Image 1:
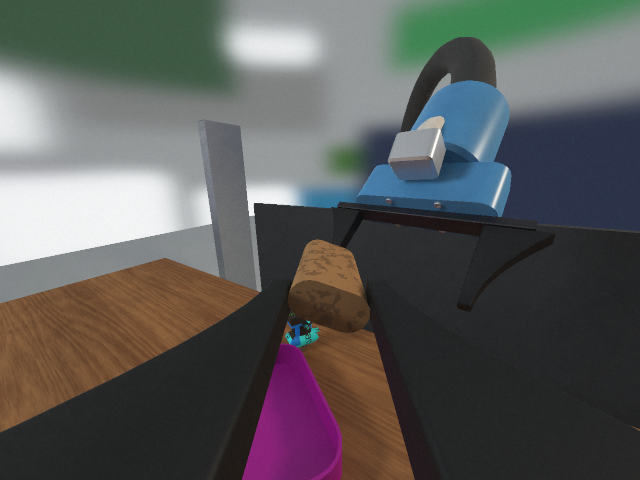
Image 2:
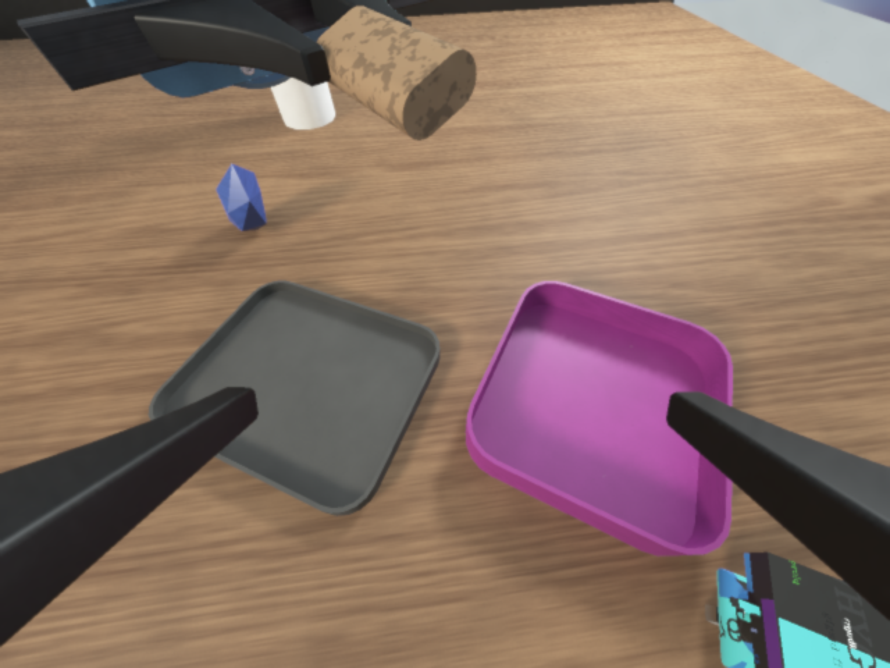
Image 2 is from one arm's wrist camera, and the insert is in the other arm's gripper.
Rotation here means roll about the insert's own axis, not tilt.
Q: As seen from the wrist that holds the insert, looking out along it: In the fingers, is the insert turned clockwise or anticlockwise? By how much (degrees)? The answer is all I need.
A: clockwise, 19°
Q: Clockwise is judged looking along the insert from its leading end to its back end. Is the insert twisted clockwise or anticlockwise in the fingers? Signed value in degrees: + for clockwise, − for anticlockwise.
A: -19
